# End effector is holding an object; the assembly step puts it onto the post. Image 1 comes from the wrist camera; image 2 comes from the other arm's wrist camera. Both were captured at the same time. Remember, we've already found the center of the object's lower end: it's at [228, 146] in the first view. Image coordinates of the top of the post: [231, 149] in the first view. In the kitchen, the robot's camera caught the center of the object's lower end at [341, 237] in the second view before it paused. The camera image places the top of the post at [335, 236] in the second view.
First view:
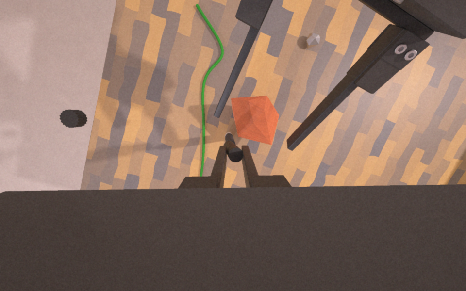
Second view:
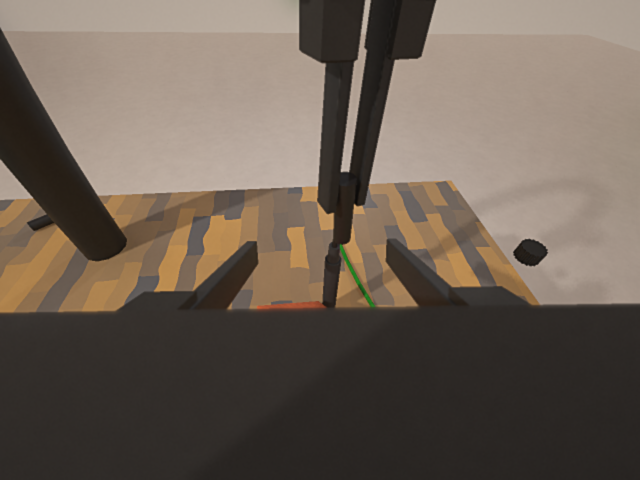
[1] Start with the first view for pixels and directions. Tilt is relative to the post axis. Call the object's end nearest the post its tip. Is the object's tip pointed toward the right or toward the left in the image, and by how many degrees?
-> Toward the left, 4.6°

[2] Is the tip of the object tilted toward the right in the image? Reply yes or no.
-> no

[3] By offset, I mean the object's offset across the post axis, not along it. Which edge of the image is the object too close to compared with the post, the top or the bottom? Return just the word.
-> top

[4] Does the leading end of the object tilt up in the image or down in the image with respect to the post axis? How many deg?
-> down, 3.4 degrees

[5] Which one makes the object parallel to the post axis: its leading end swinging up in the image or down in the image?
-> up
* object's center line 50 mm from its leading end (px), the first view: [235, 154]
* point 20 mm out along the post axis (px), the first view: [232, 153]
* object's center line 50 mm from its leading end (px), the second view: [345, 184]
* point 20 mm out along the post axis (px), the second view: [337, 215]
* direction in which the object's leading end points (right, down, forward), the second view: [0.02, 0.61, 0.79]
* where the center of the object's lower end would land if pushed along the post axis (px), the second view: [341, 238]
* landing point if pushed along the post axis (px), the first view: [228, 146]

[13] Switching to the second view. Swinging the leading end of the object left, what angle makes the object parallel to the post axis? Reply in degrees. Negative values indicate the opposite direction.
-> +2.1

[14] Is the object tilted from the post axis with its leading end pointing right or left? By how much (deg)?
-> right, 2.1 degrees
